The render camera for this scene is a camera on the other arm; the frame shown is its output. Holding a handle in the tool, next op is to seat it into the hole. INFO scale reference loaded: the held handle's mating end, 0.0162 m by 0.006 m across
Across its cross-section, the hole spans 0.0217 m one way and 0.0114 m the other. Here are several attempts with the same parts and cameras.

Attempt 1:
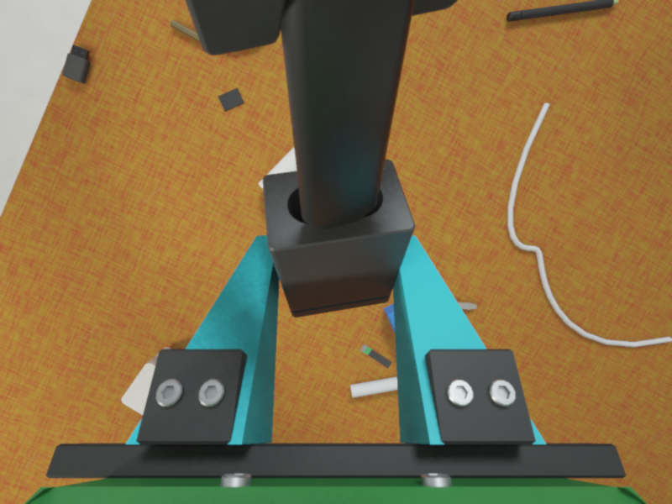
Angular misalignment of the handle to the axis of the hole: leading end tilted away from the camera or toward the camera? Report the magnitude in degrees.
toward, 2°
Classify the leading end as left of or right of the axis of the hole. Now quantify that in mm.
right, 1 mm
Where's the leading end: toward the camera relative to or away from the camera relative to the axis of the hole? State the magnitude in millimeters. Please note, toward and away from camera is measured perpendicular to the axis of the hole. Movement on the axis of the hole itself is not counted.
toward, 5 mm
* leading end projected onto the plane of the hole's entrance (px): (339, 220)
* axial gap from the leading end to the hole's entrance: 0 mm

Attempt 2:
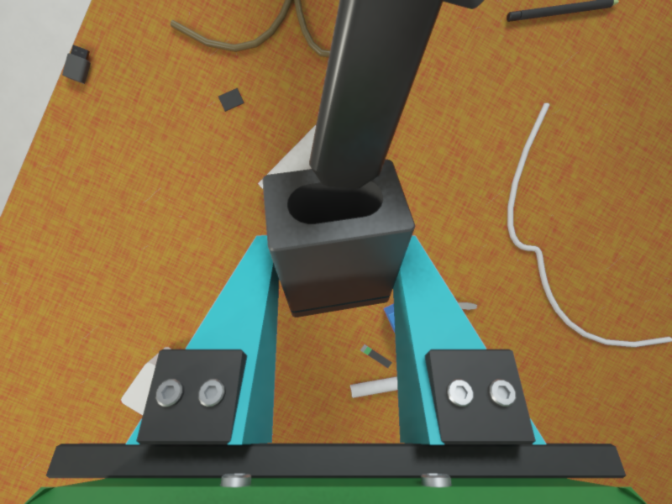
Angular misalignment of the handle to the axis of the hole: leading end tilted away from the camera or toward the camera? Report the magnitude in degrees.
toward, 15°
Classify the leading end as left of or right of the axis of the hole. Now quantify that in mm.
right, 1 mm
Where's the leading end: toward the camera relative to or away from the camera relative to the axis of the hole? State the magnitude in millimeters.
away, 4 mm
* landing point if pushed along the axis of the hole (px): (341, 187)
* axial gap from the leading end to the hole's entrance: 2 mm

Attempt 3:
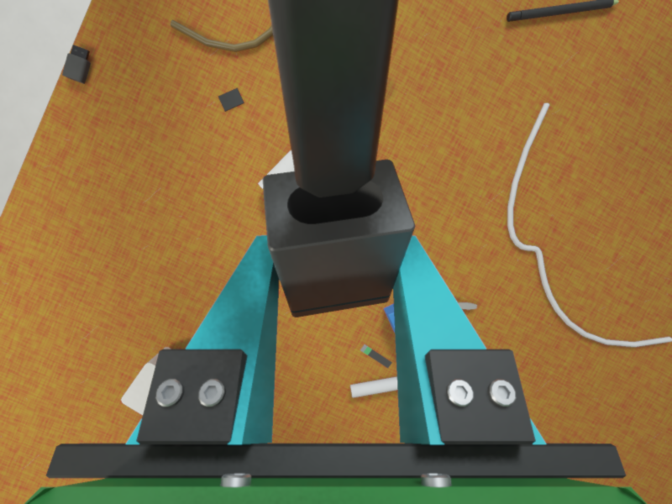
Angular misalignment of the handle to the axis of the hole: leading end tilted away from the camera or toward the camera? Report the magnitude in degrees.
0°
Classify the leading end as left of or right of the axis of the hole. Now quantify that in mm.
0 mm
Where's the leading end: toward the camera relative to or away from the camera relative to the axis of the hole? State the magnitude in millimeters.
0 mm
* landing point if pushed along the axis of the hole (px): (335, 200)
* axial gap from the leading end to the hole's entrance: 4 mm

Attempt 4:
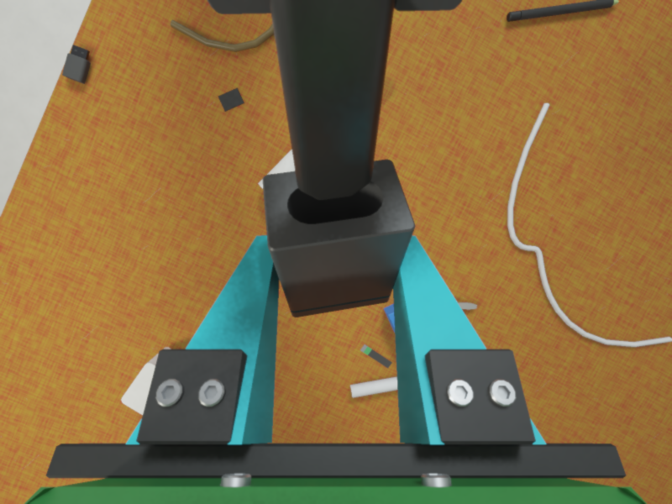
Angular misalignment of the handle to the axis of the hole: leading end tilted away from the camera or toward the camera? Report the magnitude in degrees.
0°
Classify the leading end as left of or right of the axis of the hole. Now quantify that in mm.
0 mm
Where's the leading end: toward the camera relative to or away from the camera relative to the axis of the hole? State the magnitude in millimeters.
away, 2 mm
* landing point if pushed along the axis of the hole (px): (334, 194)
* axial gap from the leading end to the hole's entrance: 1 mm

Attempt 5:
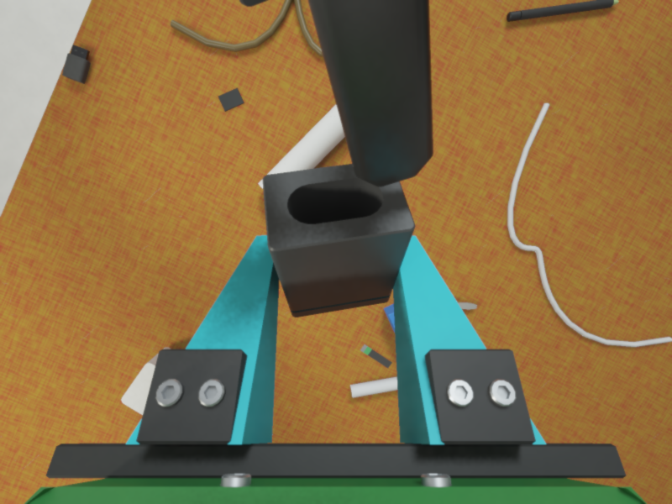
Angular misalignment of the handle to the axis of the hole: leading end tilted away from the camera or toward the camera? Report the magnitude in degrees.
toward, 5°
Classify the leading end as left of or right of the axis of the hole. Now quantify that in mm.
right, 12 mm
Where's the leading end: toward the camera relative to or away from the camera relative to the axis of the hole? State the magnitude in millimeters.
away, 3 mm
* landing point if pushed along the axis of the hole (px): (391, 194)
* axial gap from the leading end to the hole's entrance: 6 mm

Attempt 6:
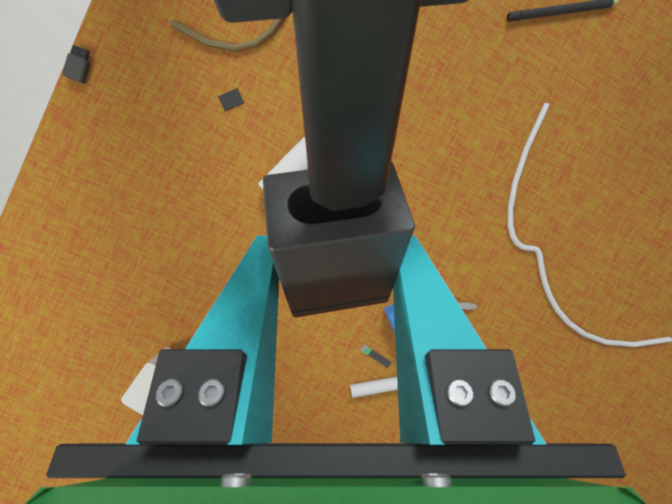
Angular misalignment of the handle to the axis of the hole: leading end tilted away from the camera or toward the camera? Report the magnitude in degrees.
toward, 2°
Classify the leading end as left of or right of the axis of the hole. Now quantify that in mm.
right, 3 mm
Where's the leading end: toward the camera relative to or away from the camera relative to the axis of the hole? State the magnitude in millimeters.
toward, 1 mm
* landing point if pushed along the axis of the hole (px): (347, 204)
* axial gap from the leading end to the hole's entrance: 1 mm
